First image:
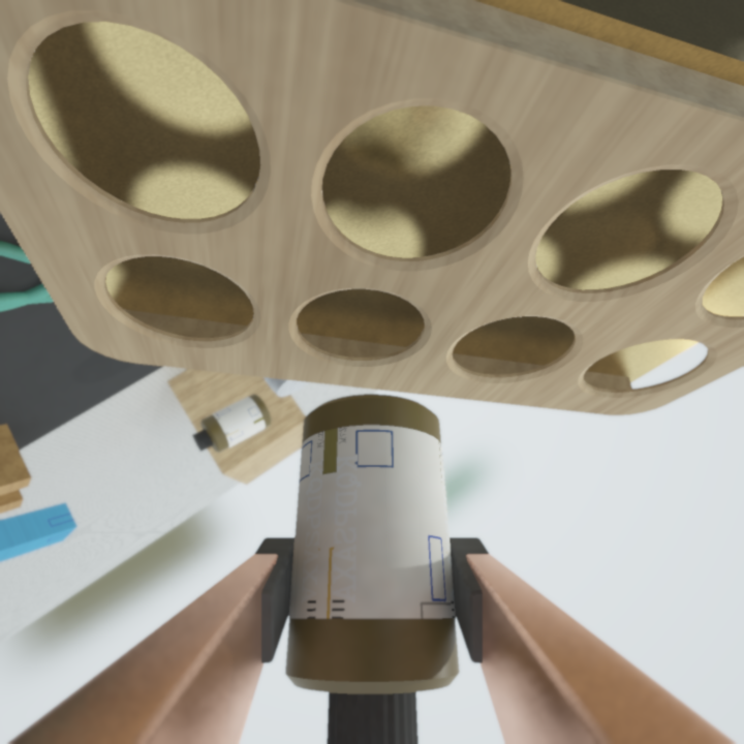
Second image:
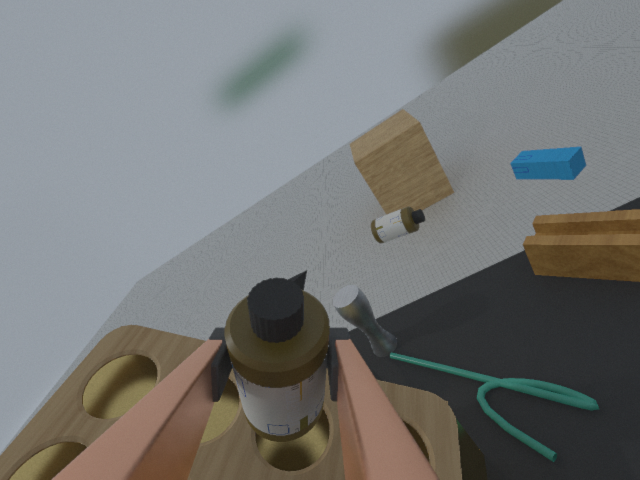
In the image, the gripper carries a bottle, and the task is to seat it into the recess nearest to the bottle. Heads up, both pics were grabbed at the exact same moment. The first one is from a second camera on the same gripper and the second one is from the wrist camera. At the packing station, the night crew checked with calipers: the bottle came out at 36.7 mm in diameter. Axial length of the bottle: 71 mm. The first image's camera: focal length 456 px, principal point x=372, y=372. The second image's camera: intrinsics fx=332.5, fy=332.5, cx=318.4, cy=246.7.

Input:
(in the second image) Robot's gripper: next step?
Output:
Shift the bottle 3 mm right and 1 mm towards the camera. Then slide it straight in.
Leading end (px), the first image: x=371, y=419
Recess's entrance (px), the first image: x=360, y=332
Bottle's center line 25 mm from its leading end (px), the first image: x=371, y=514
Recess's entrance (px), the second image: x=292, y=427
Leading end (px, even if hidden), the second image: x=284, y=400
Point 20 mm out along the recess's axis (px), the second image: x=291, y=409
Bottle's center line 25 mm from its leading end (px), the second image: x=281, y=372
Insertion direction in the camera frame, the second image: [-0.03, 0.77, 0.64]
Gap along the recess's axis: 28 mm
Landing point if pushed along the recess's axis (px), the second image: x=286, y=425
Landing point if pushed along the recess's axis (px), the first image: x=371, y=334

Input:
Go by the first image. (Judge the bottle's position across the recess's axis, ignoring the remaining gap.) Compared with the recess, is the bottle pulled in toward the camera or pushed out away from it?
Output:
Pushed out

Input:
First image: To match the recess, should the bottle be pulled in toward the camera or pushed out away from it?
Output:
Pulled in
